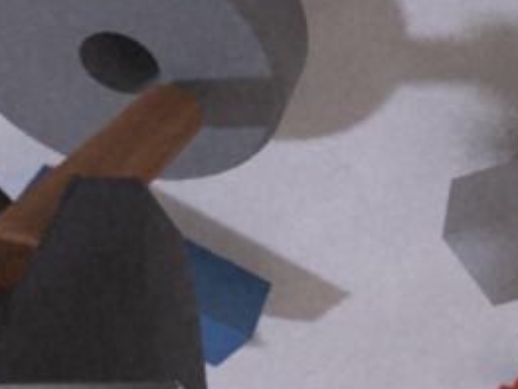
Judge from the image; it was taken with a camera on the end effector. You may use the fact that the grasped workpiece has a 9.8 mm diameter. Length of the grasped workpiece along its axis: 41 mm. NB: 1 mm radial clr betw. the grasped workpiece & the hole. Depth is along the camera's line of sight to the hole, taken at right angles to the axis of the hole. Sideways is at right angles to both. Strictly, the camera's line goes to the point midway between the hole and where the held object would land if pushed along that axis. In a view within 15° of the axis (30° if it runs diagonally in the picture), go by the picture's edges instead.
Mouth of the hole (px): x=120, y=64

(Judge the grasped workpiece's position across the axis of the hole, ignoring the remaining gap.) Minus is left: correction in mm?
-10 mm
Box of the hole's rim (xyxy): [79, 31, 160, 94]

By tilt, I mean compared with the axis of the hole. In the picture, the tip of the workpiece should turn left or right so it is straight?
left

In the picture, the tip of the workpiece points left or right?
right
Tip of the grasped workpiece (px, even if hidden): x=173, y=111

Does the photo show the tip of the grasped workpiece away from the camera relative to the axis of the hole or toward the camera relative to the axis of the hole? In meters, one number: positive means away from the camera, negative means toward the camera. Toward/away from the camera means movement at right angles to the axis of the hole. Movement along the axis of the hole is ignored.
0.001
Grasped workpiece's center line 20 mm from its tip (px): x=108, y=172
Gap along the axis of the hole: 0.002 m
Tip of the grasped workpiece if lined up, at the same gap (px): x=113, y=73
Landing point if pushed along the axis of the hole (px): x=178, y=102

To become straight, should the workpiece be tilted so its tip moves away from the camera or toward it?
It should be tilted so its tip moves toward the camera.

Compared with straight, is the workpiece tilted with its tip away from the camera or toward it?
It's tilted with its tip away from the camera.
